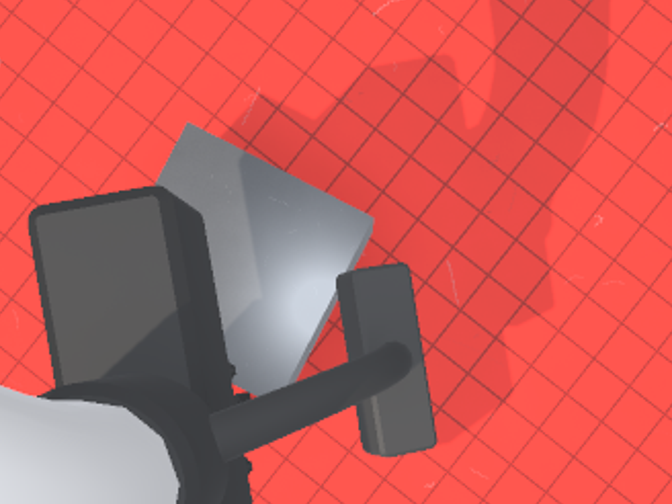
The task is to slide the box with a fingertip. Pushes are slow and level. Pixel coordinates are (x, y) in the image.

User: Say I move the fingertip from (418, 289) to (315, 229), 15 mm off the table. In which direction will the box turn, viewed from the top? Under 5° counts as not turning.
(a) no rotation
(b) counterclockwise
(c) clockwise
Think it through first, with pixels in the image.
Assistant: In the image, it goes mostly left.
The center of mass is at (240, 268). Projected to the push's height, it's at (244, 270).
The push's line passes above the center of mass.
Pushing left, above the center of mass, turns it counterclockwise.
Answer: b
